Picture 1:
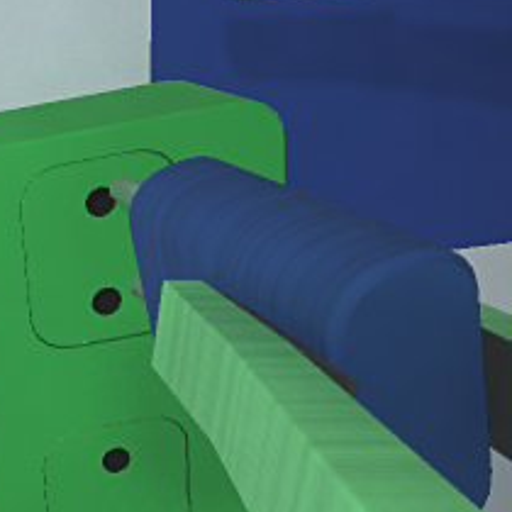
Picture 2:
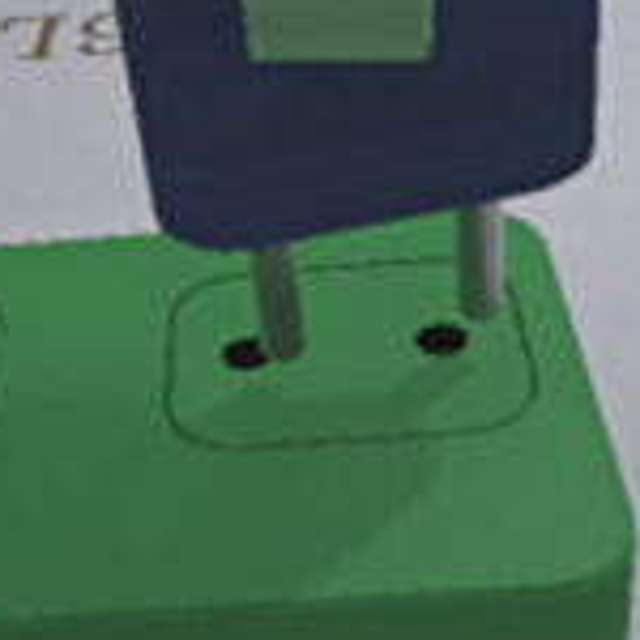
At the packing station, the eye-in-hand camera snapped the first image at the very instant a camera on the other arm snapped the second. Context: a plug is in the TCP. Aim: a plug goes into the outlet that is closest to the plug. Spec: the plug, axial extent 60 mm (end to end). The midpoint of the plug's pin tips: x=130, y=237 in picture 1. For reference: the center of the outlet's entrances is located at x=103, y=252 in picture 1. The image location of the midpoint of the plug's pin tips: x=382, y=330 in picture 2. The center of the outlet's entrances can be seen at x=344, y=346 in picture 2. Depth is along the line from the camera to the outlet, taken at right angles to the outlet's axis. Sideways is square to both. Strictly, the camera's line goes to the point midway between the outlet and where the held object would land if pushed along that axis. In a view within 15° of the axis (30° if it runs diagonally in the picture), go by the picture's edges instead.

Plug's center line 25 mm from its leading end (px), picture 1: x=221, y=292
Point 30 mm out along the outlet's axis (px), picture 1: x=194, y=320
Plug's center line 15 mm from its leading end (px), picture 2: x=372, y=202
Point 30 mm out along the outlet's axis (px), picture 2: x=325, y=73
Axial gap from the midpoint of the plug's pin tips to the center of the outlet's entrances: 4.0 mm
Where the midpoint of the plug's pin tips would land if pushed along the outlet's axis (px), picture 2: x=384, y=363
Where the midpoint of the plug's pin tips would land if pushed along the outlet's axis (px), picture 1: x=120, y=230

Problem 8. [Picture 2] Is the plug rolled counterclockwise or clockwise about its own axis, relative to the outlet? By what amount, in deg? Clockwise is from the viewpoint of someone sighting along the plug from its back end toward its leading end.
9° counterclockwise

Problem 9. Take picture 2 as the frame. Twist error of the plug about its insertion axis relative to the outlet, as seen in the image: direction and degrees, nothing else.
counterclockwise 9°

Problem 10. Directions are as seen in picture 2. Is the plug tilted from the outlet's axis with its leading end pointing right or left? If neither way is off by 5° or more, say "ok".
ok

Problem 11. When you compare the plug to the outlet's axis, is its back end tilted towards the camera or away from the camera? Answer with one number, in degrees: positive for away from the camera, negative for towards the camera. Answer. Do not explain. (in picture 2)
-3

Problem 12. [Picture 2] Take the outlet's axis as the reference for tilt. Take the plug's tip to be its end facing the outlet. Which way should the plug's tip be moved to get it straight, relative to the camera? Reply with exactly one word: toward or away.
toward

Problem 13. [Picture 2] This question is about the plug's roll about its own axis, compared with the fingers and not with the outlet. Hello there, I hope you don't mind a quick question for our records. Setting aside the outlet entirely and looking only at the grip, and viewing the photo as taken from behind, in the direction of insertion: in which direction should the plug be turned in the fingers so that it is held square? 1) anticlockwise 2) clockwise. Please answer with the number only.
2

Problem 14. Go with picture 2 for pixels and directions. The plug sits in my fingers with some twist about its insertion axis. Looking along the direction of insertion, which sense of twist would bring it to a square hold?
Clockwise

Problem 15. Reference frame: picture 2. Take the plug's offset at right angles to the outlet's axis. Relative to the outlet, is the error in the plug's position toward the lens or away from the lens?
Toward the lens

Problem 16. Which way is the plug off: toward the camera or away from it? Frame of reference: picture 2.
Toward the camera, 3.0 mm.
